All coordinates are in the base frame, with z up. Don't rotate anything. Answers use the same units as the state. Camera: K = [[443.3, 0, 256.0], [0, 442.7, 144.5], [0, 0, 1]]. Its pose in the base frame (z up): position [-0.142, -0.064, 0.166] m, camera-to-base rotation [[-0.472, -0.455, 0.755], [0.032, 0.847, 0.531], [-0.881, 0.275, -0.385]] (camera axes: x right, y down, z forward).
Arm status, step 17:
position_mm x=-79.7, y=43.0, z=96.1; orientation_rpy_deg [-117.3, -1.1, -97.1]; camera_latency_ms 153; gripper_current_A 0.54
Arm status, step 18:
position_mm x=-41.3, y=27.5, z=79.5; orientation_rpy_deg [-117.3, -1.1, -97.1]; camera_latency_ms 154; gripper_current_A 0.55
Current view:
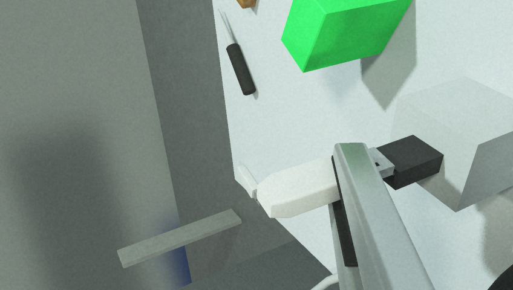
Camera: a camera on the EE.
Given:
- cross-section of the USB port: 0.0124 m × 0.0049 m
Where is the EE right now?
x=-41.3, y=27.5, z=79.5
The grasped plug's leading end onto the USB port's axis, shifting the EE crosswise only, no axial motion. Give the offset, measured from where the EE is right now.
x=2.1, y=6.3, z=0.0
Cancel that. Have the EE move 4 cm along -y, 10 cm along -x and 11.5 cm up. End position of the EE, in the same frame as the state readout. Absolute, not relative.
x=-141.3, y=-12.5, z=194.5
